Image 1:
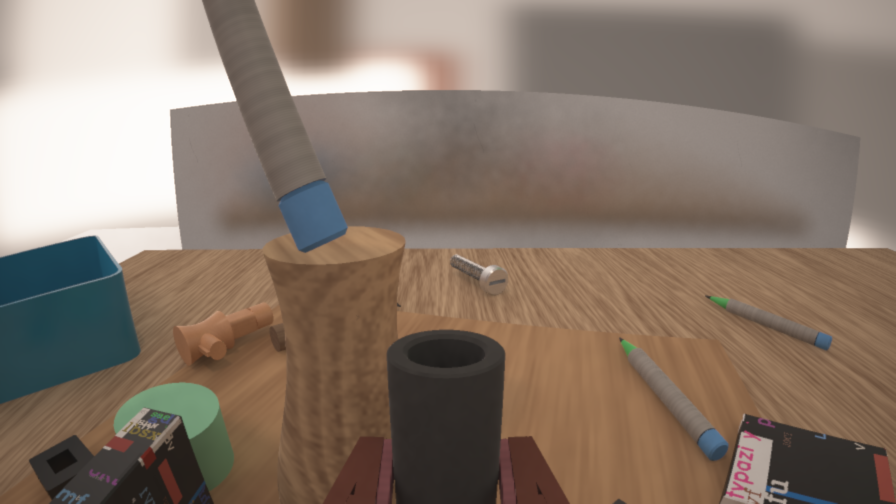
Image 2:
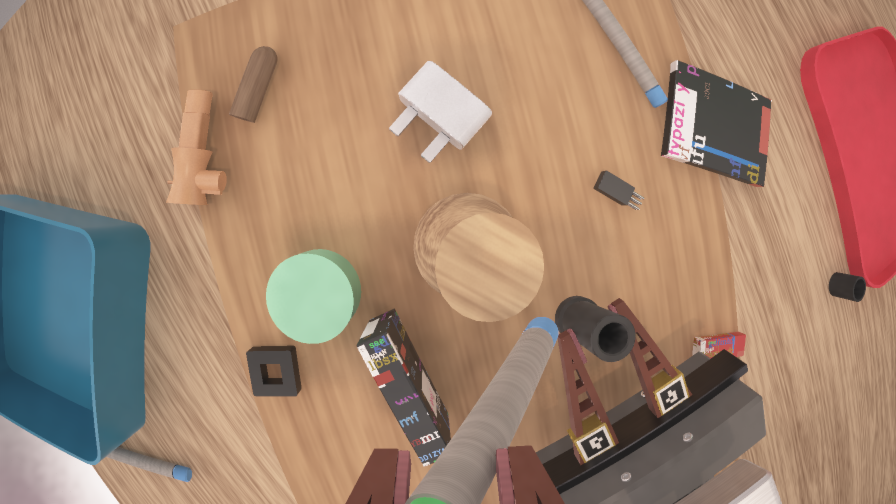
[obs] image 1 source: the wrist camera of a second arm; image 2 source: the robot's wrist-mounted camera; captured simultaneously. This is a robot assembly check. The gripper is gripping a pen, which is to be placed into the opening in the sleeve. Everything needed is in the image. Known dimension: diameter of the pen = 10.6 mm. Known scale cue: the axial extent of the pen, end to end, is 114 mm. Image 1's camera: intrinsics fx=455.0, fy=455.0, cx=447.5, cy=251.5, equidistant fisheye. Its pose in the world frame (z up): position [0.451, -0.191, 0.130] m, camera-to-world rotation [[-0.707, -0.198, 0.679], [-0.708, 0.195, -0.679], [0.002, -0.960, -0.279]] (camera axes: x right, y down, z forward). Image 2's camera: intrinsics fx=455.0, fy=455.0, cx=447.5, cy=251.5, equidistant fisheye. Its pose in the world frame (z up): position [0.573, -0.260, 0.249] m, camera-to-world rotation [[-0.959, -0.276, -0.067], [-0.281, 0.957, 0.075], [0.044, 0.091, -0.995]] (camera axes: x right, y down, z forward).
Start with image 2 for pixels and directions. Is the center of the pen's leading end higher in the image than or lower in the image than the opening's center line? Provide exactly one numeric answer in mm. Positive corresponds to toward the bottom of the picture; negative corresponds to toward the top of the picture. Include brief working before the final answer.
Leading end at [543, 331], opening at [613, 338]
Gap along the axis ≈ 13.0 mm
Pushed straight in, it lands at [535, 324]
Its miss has a component of 16.8 px toward the top of the picture
Scale that way ≈ 2.71 px/mm
Offset = 16.8 / 2.71 = 6.2 mm
Final answer: -6.2

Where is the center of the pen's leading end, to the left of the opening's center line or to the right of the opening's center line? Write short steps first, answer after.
Leading end at [543, 331], opening at [613, 338]
Gap along the axis ≈ 13.0 mm
Pushed straight in, it lands at [535, 324]
Its miss has a component of 79.0 px to the left
Scale that way ≈ 2.63 px/mm
Offset = 79.0 / 2.63 = 30.0 mm
Final answer: left

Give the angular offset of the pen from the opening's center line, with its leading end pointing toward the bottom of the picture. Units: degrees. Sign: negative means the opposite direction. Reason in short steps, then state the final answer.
Leading end at [543, 331]
50 mm back along its center line: [503, 403]
If it were straight, that would be at [587, 371]
The difference has a component of 34.5 px toward the bottom of the picture
At about 4.19 px/mm, that's 34.5 / 4.19 = 8.2 mm
Its tail end leans asin(8.2 / 50) = 9° that way, so its leading end points toward the top of the picture
Final answer: -9
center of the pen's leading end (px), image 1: [325, 243]
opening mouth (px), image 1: [445, 349]
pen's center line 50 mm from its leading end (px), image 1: [236, 23]
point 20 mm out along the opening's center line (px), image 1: [445, 218]
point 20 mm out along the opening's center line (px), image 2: [634, 350]
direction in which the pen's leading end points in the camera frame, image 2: [0.37, -0.17, 0.91]
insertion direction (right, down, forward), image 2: [0.00, -0.01, 1.00]
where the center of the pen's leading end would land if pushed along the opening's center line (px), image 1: [329, 307]
